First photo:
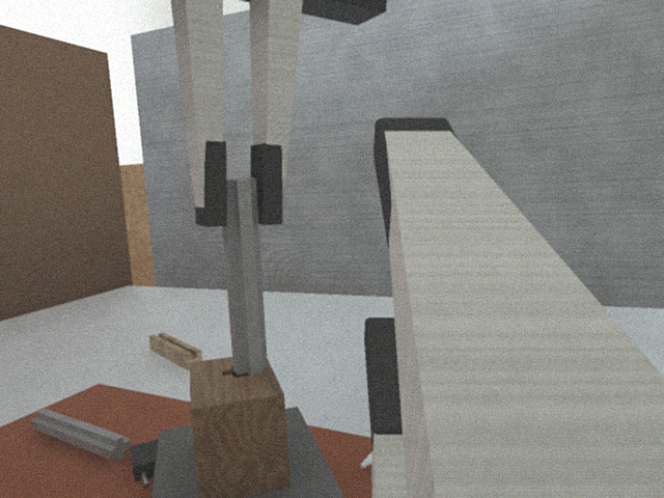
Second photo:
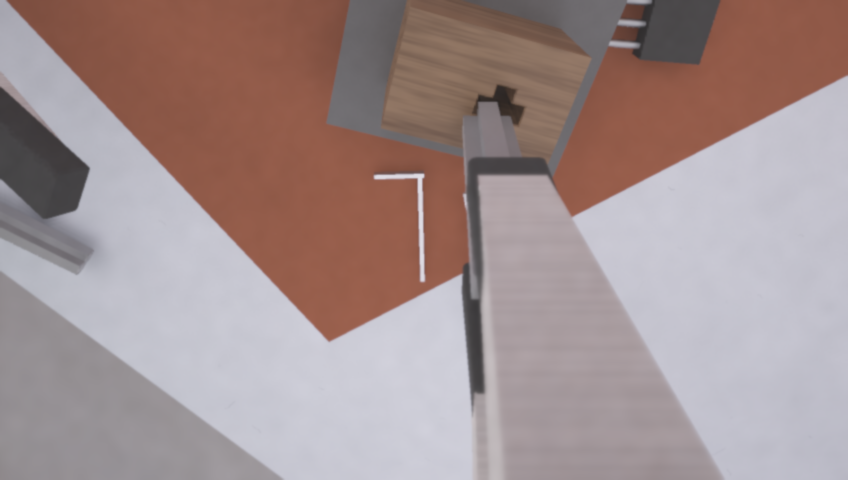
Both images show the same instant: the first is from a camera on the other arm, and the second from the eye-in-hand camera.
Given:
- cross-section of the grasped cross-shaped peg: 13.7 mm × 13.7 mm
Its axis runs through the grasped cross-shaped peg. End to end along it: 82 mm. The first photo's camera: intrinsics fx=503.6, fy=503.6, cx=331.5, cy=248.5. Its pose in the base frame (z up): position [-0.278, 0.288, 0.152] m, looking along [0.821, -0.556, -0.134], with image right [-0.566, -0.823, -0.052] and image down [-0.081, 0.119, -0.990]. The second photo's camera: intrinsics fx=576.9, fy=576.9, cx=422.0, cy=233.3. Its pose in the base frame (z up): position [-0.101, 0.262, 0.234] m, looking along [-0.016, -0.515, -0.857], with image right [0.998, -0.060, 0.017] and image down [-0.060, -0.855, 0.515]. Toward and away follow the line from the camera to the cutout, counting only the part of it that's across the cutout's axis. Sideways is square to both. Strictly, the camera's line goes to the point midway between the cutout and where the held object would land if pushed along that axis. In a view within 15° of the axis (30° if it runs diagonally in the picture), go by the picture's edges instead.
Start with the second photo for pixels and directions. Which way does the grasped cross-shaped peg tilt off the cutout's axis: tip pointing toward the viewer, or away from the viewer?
Away

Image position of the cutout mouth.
[499, 110]

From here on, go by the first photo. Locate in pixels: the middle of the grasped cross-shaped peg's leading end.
[250, 369]

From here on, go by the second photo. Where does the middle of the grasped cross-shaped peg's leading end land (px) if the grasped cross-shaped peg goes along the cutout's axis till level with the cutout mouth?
[485, 123]

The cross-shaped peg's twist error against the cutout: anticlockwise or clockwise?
The twist error is anticlockwise.

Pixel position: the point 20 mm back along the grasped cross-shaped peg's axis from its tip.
[490, 150]

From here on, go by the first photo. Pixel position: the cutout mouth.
[239, 370]

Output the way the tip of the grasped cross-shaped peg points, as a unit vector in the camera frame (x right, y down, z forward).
[0.03, 0.98, 0.19]

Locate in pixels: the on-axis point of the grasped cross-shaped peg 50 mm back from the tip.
[242, 256]

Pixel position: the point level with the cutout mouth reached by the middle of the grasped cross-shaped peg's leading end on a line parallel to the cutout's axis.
[250, 370]

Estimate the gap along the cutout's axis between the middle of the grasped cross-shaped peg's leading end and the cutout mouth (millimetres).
1 mm

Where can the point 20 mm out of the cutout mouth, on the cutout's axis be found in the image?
[235, 326]

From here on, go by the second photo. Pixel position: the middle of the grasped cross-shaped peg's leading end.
[486, 124]

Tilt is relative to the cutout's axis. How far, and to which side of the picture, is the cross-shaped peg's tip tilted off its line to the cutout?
3° to the right

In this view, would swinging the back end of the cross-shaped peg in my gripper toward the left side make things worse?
Yes

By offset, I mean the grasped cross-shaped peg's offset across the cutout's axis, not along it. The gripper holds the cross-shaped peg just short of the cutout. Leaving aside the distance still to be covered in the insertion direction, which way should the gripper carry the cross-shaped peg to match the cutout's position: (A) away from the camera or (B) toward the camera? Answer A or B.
B

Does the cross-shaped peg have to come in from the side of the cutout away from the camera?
Yes

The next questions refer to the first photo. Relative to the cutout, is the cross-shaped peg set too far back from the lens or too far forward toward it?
Too far forward toward the lens, 2 mm.
